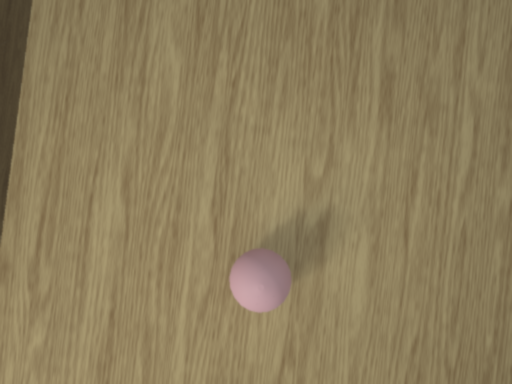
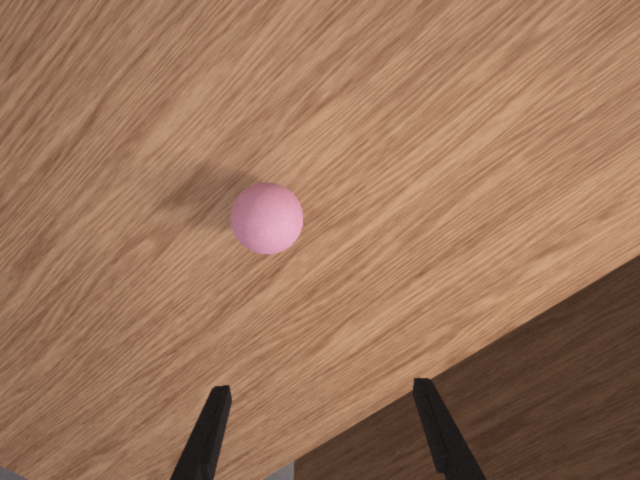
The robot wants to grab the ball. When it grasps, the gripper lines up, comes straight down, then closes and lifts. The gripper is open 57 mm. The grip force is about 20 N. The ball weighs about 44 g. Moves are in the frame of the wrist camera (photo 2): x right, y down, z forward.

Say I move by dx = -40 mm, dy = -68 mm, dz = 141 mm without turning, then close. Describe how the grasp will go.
It's held firmly, and lifts cleanly.
